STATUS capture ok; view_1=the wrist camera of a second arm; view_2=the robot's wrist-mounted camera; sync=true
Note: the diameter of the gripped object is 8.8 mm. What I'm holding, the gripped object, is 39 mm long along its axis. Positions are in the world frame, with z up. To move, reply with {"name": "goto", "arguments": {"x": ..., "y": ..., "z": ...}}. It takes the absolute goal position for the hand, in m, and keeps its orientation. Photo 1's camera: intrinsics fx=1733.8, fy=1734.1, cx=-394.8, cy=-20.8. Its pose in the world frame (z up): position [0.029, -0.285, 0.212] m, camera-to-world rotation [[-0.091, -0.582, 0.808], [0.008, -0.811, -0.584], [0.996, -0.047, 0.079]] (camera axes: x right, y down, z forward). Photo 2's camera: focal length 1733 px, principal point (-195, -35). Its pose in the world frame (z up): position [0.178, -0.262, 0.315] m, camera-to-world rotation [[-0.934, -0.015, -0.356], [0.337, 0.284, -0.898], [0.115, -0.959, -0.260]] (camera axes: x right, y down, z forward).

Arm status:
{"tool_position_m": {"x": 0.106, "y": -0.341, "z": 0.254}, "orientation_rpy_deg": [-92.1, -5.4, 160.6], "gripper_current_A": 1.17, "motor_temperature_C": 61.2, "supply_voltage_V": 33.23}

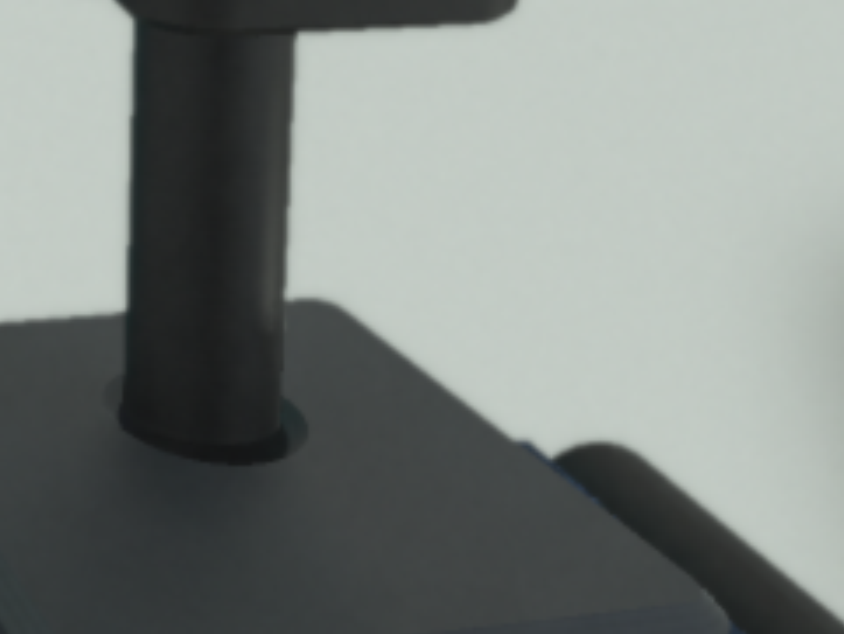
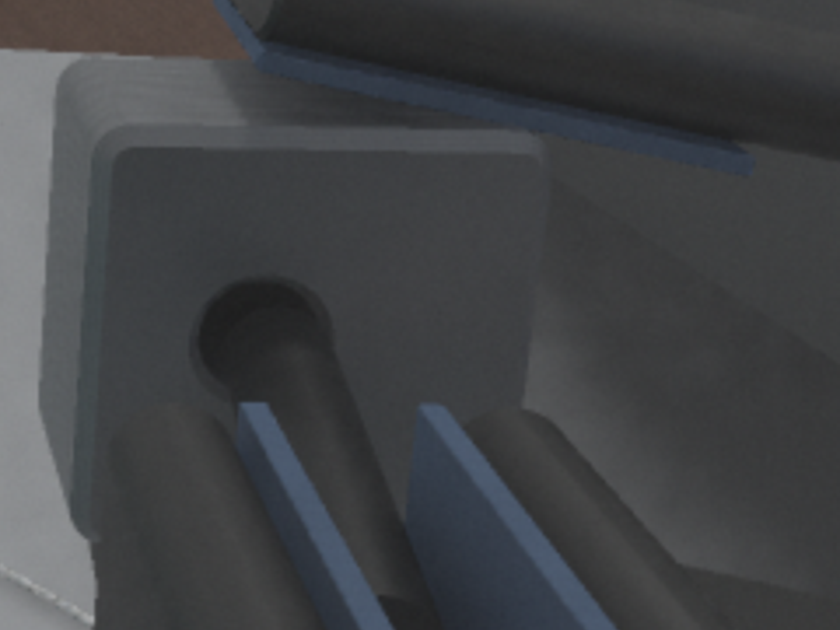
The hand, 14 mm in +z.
{"name": "goto", "arguments": {"x": 0.106, "y": -0.341, "z": 0.268}}

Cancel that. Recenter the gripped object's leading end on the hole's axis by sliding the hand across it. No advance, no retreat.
{"name": "goto", "arguments": {"x": 0.107, "y": -0.341, "z": 0.255}}
